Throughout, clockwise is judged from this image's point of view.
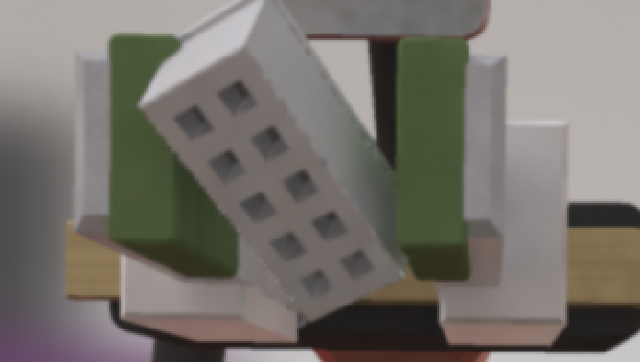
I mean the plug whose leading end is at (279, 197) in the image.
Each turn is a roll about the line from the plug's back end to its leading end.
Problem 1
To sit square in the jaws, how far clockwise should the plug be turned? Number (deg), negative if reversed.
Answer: 29.1
